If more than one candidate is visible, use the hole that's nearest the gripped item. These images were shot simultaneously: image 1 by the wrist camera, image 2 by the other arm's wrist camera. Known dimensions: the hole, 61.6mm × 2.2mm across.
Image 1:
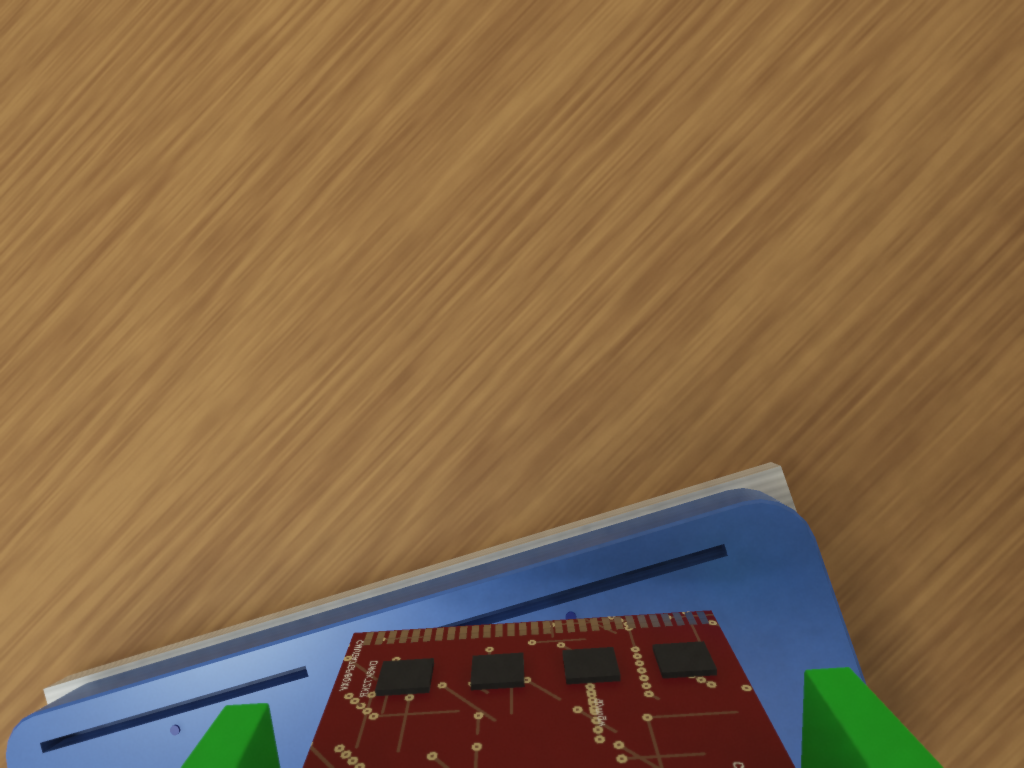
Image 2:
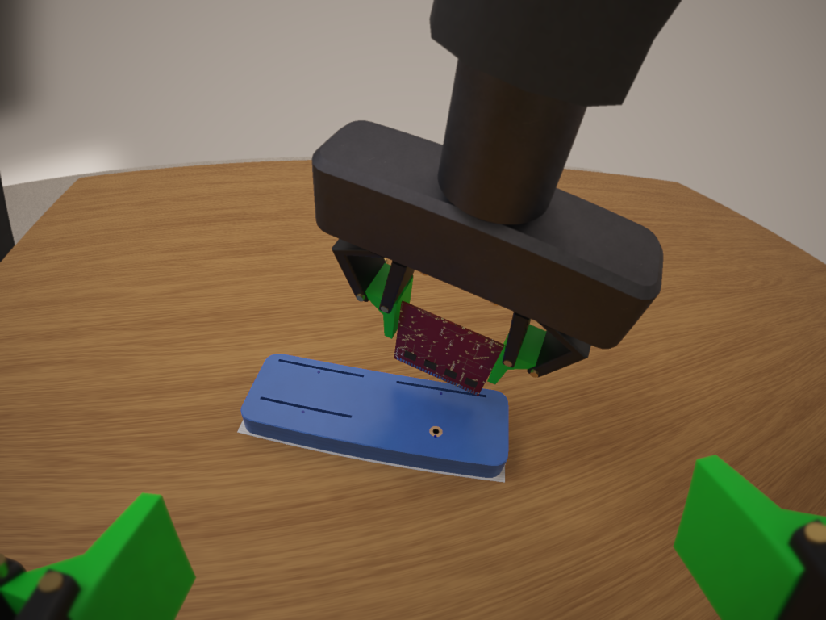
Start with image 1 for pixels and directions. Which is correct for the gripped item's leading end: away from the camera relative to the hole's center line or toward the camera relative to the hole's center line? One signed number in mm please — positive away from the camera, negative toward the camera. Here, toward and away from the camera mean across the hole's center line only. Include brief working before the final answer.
Image 1: leading end at (531, 625), hole at (564, 596)
Image 2: leading end at (436, 376), hole at (441, 389)
Let g be the gap along the axis, d the offset away from image 1's camera, and s the offset to the right in image 1
s ≈ -4.5 mm
In image 1 it looks 5.7 mm out along the axis: 0.29 g + 0.96 d + 0.06 s = 5.7
In image 2 it looks 7.7 mm out along the axis: 0.67 g - 0.65 d - 0.35 s = 7.7
Solving: g = 11.7 mm, d = 2.7 mm
=> 2.7

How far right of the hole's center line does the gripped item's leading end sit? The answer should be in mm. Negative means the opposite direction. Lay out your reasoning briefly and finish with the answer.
Leading end at (531, 625), hole at (564, 596)
Gap along the axis ≈ 11.6 mm
Pushed straight in, it lands at (537, 603)
Its miss has a component of 24.3 px left
Scale that way ≈ 5.39 px/mm
Offset = 24.3 / 5.39 = 4.5 mm
=> -4.5

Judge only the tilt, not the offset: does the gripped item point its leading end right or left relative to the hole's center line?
left

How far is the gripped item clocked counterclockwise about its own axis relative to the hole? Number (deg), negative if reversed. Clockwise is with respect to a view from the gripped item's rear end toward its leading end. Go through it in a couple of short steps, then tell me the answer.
Across its leading end, its midline runs from (360, 635) to (704, 614)
Matched to the hole, that would run from (371, 674) to (698, 573)
So it's rolled about 15° clockwise
=> -15

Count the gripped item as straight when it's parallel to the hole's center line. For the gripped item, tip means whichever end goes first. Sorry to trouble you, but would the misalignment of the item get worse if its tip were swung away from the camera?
No

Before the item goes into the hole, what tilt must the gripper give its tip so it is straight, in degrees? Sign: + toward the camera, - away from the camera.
-12°
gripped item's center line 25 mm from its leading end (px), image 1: (538, 732)
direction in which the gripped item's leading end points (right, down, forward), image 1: [0.00, -0.23, 0.97]
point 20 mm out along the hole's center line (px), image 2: (445, 368)
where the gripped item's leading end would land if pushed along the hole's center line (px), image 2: (433, 388)
